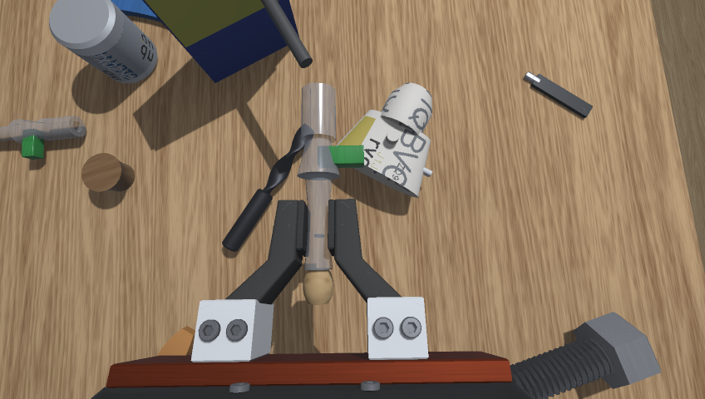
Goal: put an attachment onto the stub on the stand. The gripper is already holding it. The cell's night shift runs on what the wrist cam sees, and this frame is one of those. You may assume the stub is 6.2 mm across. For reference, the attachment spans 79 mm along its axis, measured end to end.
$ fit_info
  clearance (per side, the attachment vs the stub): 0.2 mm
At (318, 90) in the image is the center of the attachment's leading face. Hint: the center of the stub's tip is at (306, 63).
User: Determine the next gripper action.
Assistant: Tilt the attachment's tail end 29 degrees to the right and 5 degrees away from the viewer, pivoting on its leading end. Shift the attachment 1.4 mm to the right and 13.9 mm away from the viewer. Then push it straight on.
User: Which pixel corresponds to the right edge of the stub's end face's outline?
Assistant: (312, 59)
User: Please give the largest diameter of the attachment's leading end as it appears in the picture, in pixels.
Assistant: 34 px
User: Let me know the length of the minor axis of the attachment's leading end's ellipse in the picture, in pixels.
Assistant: 16 px
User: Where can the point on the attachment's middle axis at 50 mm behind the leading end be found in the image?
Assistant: (318, 220)
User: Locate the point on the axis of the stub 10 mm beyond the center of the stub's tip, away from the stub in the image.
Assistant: (317, 82)
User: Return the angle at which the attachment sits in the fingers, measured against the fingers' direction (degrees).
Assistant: 12 degrees
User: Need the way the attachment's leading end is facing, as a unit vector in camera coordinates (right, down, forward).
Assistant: [-0.02, -0.99, 0.15]
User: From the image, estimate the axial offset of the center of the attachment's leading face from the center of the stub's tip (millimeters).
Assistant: 20.1 mm
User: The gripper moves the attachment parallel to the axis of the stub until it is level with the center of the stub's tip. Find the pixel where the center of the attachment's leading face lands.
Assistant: (293, 48)
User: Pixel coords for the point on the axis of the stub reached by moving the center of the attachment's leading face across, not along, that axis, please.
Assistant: (329, 101)
